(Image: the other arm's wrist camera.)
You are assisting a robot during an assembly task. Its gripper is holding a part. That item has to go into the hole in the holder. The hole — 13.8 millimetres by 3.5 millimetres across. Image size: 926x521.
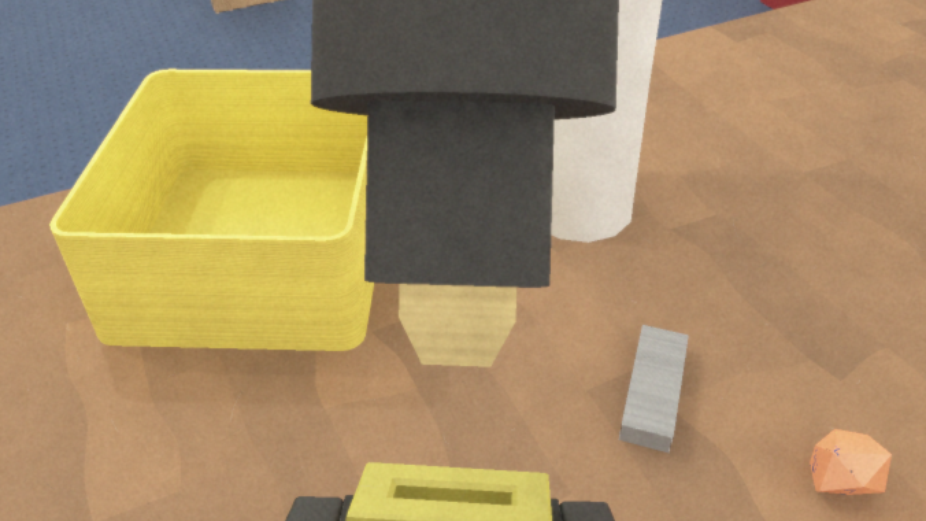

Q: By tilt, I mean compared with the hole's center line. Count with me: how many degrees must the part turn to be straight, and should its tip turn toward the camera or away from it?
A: 9 degrees, away from the camera.

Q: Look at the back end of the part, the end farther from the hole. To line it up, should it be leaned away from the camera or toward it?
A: Toward it
